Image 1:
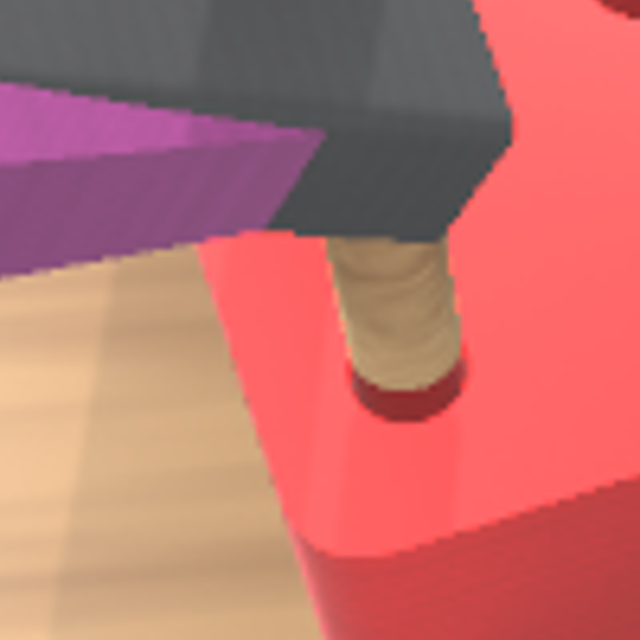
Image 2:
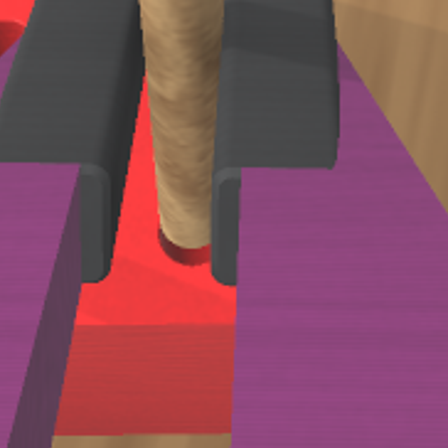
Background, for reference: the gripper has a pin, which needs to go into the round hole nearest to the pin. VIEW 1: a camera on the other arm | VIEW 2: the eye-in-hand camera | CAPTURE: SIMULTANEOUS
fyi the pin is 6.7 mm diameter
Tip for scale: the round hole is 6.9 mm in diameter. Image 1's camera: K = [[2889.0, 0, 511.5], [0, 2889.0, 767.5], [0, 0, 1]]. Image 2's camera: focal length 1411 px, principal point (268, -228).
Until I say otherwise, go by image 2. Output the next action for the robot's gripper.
It's lined up and straight, so guide it straight in.
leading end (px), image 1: (404, 339)
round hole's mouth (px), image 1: (408, 369)
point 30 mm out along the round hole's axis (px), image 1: (349, 70)
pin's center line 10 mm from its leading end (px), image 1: (386, 248)
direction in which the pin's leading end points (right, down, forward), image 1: [0.06, 0.36, 0.93]
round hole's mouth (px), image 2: (193, 231)
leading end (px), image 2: (192, 216)
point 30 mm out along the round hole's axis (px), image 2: (185, 90)
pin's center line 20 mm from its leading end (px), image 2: (187, 124)
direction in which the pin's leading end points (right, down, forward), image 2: [-0.02, 0.66, 0.75]
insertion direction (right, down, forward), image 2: [-0.02, 0.66, 0.75]
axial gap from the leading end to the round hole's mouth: 3.4 mm
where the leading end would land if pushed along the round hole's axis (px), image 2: (193, 230)
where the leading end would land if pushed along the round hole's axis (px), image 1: (410, 369)
